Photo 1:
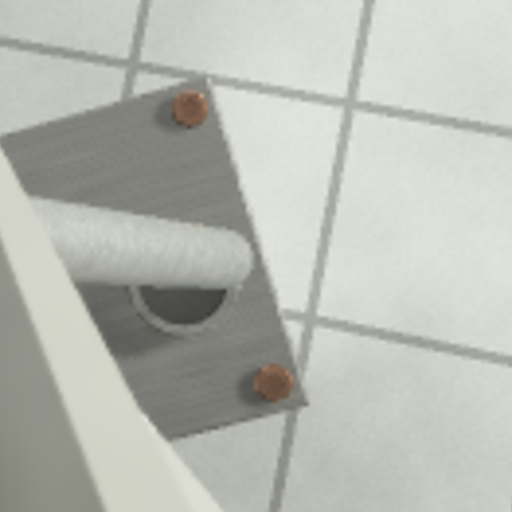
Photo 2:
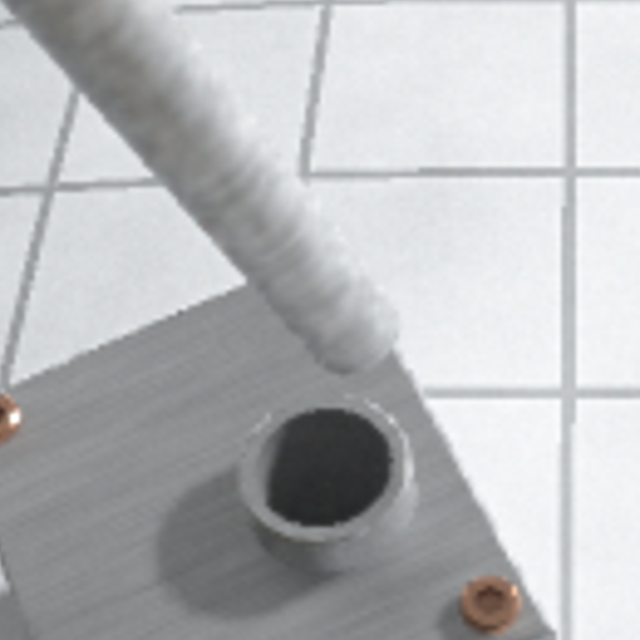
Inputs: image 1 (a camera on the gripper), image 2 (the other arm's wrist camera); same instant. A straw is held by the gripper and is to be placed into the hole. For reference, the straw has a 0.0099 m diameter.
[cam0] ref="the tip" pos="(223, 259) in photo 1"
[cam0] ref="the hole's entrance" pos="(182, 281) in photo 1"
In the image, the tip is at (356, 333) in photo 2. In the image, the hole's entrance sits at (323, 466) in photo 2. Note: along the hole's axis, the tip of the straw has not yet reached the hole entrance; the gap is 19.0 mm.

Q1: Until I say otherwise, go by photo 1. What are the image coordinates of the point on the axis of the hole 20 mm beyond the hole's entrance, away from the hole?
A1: (183, 278)
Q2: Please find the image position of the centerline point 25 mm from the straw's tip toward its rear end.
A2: (178, 254)
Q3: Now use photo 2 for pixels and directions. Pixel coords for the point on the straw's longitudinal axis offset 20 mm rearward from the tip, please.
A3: (269, 226)
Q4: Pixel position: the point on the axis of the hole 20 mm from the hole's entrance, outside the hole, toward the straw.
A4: (296, 364)
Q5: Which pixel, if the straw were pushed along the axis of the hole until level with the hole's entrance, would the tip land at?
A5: (375, 432)
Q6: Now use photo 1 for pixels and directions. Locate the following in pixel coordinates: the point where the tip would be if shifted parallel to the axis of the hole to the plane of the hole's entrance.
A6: (219, 263)
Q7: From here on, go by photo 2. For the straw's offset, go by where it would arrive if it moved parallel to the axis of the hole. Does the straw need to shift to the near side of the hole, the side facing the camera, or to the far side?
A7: near
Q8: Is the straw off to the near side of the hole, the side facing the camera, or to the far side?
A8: far
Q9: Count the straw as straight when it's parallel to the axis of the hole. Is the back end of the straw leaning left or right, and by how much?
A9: Left, 18°
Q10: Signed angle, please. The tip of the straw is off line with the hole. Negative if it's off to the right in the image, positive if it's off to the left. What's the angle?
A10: -18°
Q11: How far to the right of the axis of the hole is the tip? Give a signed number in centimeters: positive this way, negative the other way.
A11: 0.7
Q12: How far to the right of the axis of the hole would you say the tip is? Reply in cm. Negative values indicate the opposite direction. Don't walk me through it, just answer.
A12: 0.7
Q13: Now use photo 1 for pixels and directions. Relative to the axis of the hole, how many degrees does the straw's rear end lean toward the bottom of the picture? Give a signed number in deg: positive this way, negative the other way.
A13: 0
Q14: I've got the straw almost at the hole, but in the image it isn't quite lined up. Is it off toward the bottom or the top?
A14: top
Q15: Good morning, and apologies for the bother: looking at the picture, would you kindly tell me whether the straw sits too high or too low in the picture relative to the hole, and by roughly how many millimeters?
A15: Too high, by 3 mm
